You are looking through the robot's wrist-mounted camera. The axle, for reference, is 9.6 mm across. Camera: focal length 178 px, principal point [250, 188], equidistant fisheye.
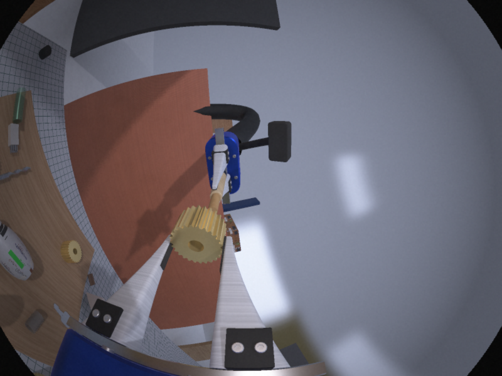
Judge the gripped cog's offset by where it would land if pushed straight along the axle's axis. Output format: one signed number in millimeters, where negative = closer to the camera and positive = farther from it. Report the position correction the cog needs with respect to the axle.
13
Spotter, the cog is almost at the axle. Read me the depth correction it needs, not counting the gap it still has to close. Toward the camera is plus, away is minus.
-13 mm
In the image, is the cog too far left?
Yes
